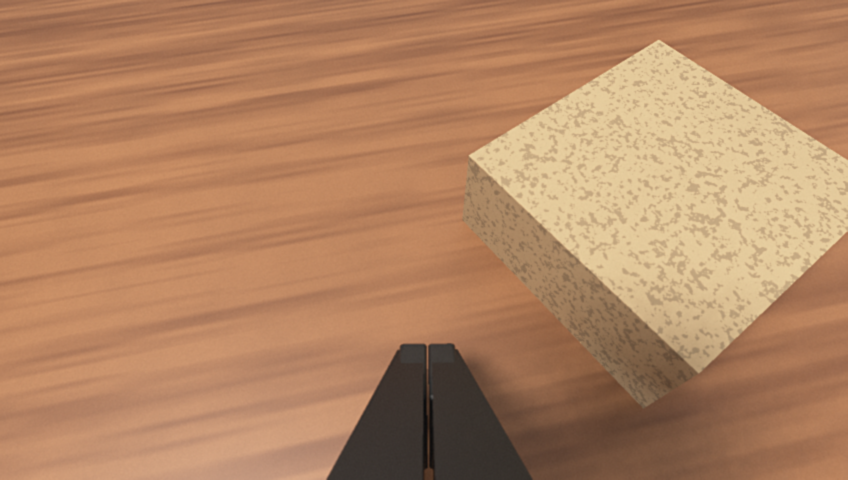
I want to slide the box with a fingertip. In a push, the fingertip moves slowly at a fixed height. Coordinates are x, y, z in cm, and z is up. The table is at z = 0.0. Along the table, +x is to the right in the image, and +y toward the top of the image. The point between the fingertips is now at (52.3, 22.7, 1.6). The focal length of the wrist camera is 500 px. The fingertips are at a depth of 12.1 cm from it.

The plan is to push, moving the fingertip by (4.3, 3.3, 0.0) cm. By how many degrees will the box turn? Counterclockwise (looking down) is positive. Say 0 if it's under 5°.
0
